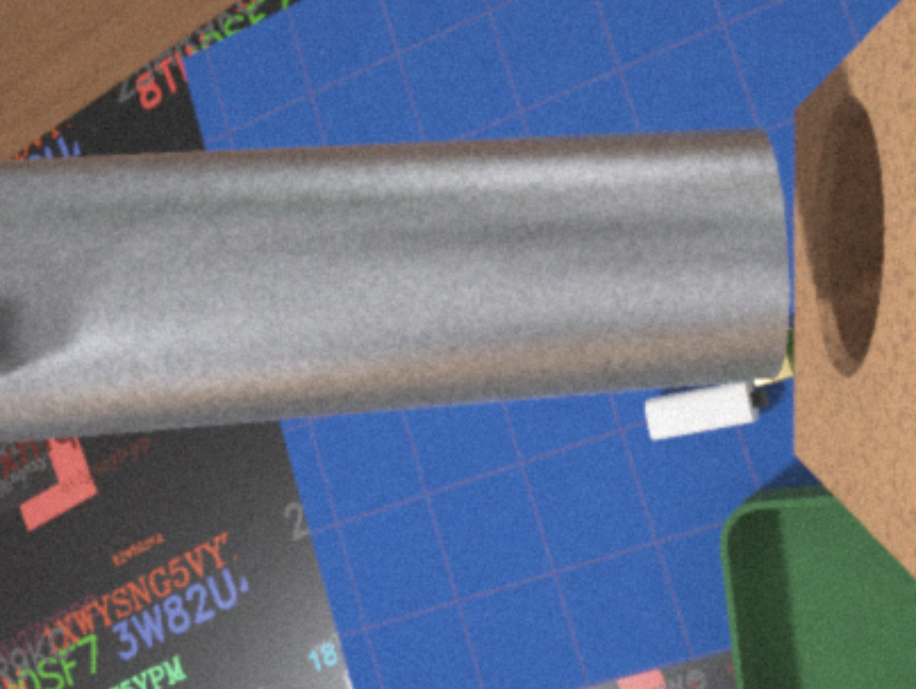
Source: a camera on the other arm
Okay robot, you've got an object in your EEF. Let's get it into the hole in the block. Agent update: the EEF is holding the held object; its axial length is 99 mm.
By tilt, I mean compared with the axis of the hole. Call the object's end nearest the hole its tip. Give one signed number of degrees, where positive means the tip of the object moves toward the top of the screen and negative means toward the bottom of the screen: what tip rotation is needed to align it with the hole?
-4
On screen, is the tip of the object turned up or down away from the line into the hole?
up
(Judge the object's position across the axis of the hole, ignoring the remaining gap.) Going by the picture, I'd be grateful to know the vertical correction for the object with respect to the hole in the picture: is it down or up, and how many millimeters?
Up, 2 mm
